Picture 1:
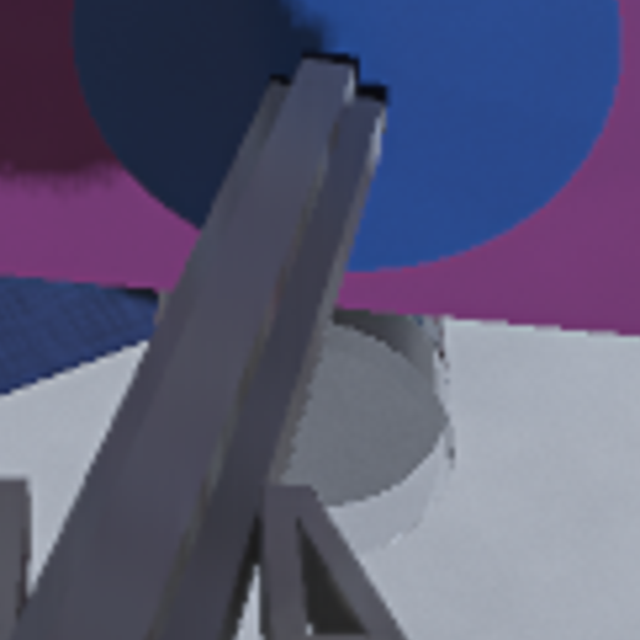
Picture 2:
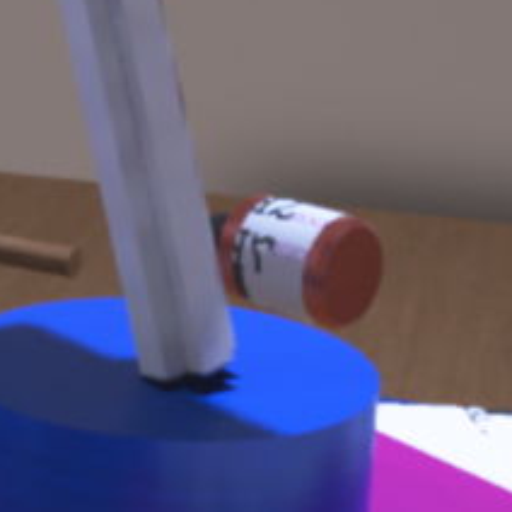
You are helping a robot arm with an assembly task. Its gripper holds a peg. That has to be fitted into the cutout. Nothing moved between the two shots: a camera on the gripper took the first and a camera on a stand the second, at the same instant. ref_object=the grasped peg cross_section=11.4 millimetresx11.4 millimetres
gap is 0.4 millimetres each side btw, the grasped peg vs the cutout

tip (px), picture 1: (326, 113)
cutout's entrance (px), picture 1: (327, 104)
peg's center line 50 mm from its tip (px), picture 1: (212, 414)
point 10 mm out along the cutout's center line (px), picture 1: (327, 170)
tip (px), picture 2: (190, 366)
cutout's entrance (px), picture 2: (189, 377)
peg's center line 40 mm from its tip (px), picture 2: (122, 53)
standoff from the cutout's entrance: 0.14 cm
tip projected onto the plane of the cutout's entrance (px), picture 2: (189, 377)
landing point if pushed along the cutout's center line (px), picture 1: (326, 104)
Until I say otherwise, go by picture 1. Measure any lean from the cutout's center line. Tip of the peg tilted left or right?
Right
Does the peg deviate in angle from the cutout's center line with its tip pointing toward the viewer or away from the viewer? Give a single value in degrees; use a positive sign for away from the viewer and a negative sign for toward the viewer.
12.0
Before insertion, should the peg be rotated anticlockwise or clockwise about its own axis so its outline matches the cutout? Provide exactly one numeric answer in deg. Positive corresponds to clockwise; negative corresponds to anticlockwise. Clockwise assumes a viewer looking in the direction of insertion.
0.7
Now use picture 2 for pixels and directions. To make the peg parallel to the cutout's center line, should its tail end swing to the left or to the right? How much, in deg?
right, 15.2°
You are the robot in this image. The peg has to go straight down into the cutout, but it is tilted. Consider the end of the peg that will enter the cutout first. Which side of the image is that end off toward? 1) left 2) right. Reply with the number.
2
